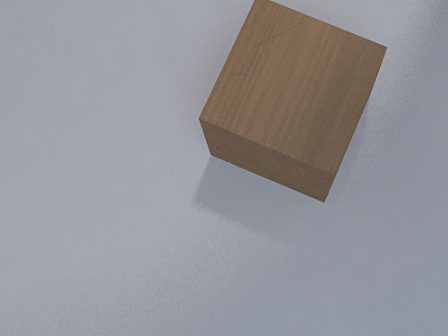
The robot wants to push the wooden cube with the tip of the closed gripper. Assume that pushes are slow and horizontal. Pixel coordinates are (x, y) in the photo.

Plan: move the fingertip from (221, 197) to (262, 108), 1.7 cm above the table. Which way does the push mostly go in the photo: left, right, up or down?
up

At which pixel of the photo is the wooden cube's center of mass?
(292, 105)

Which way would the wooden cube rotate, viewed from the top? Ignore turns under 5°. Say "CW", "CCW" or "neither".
CW
